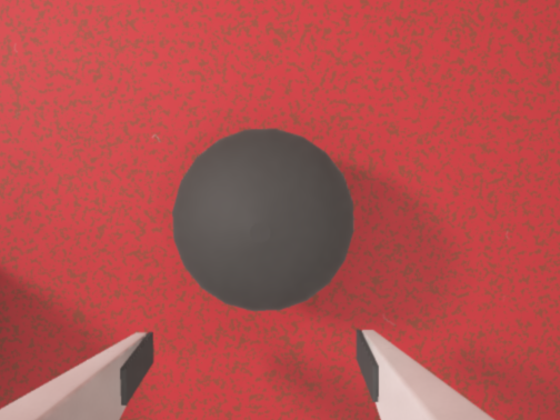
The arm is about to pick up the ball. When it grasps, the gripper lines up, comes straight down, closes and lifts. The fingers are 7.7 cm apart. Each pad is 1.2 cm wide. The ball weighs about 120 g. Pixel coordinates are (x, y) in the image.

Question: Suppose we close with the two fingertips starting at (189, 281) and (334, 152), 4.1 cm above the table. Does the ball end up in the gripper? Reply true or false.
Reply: true
